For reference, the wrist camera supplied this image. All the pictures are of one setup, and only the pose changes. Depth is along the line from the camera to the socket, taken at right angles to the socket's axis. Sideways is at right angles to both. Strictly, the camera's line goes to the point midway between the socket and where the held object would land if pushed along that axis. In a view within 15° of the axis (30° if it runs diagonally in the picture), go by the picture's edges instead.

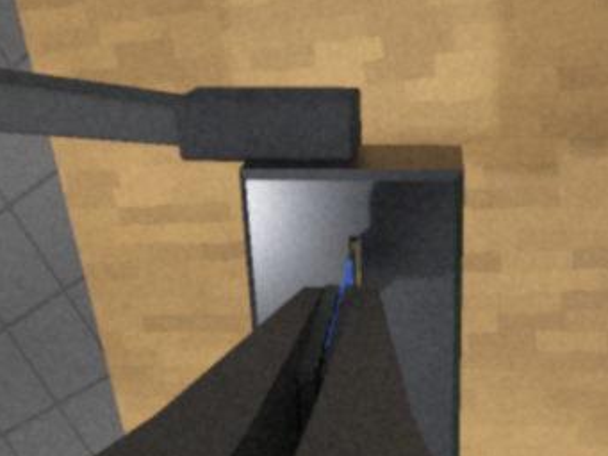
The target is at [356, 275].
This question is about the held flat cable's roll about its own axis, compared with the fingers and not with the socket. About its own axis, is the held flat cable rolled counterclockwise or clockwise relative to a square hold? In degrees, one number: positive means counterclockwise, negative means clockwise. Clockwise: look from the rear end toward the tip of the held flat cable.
0.0
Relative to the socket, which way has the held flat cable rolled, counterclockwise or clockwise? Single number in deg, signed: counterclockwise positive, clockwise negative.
0.0
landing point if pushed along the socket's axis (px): [356, 275]
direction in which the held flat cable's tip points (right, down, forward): [0.01, -0.40, 0.92]

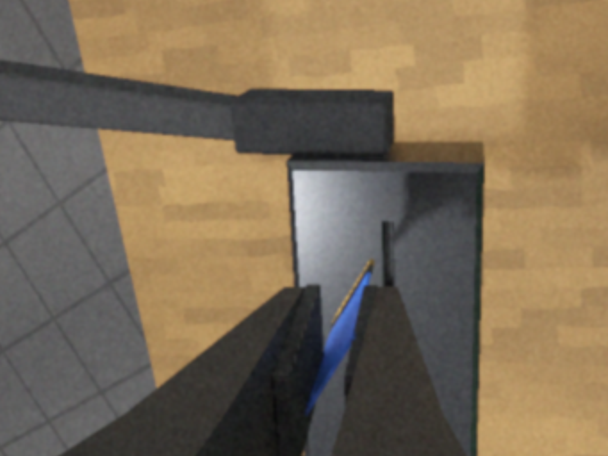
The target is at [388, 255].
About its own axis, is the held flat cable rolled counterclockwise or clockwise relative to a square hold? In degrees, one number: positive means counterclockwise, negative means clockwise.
-31.8
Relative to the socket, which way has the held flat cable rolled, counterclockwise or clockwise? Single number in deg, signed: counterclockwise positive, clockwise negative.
-31.7
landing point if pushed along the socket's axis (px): [367, 251]
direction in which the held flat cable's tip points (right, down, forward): [0.00, -0.30, 0.95]

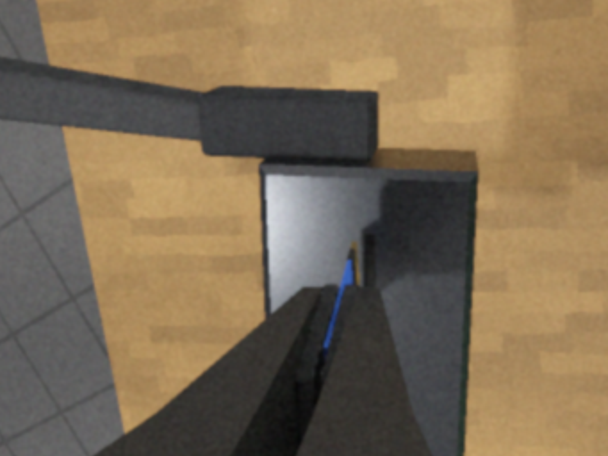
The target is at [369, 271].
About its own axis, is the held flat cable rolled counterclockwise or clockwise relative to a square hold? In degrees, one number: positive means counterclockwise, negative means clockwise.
1.5
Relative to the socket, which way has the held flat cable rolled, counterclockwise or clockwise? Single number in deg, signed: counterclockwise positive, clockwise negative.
3.0
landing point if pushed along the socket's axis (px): [358, 269]
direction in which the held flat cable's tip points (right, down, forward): [0.01, -0.40, 0.92]

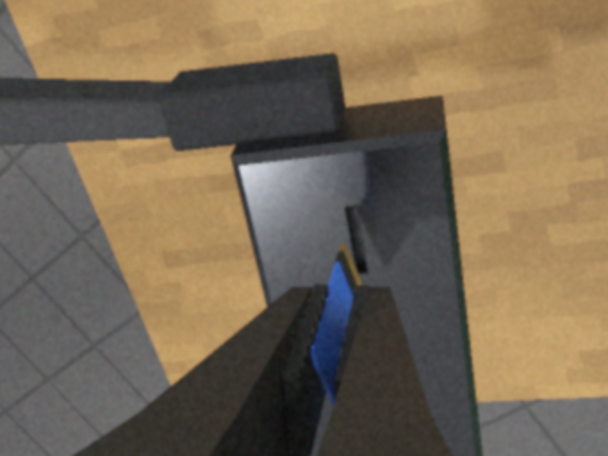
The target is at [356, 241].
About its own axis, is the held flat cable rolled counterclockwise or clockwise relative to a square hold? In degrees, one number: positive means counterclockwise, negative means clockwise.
19.2
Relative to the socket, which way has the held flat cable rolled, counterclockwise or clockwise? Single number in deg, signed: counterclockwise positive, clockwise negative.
12.4
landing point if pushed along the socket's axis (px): [358, 251]
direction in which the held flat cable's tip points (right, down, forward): [0.01, -0.40, 0.92]

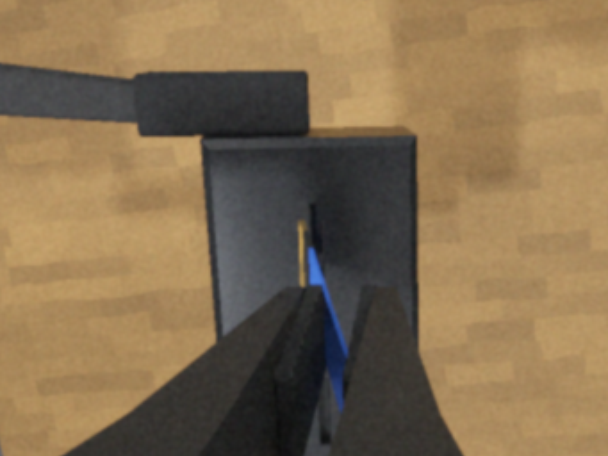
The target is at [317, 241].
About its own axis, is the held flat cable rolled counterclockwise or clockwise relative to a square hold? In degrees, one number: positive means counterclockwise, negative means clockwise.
-3.3
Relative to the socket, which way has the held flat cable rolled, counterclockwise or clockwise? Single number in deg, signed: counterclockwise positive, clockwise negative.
0.0
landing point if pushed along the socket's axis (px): [301, 241]
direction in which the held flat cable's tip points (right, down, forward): [-0.26, -0.56, 0.79]

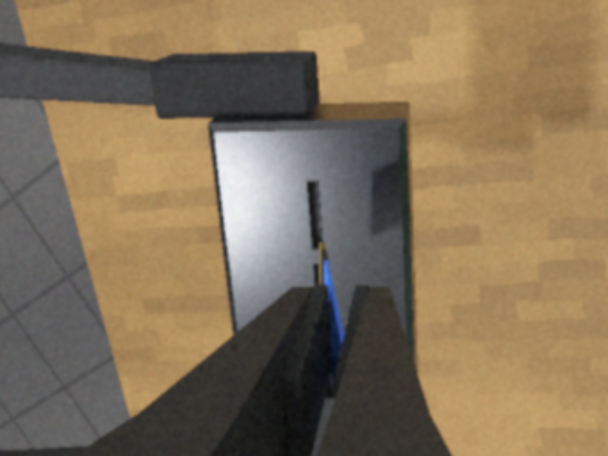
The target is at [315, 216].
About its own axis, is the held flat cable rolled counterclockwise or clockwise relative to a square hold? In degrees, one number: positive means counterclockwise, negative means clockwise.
-2.8
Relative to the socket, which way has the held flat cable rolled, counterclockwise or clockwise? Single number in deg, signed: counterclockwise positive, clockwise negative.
-4.3
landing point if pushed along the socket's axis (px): [335, 235]
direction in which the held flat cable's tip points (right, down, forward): [-0.17, -0.39, 0.91]

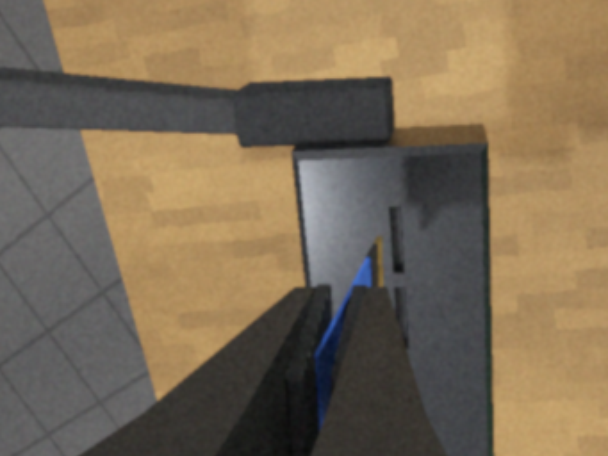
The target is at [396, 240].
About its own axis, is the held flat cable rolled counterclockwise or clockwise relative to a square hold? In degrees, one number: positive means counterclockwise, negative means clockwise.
0.2
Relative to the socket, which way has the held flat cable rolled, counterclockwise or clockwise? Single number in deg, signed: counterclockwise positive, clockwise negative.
-2.6
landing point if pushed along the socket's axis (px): [387, 230]
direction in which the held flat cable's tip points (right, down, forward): [0.13, -0.44, 0.89]

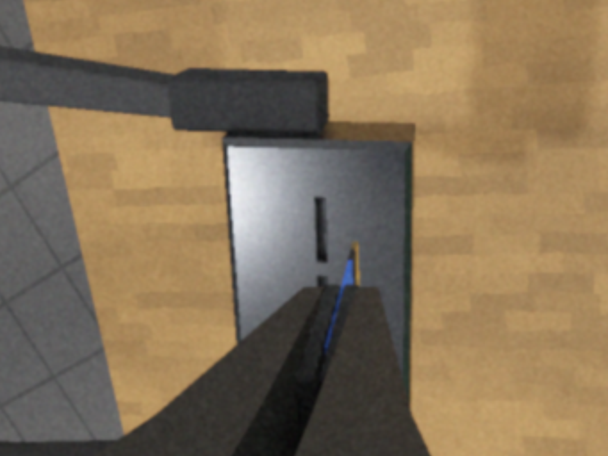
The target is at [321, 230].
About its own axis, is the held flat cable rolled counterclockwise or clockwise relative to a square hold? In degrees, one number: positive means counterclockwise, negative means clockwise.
0.0
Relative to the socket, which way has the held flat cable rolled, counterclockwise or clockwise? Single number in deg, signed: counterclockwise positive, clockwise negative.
1.0
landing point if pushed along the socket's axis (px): [367, 226]
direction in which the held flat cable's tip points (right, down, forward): [0.01, -0.40, 0.92]
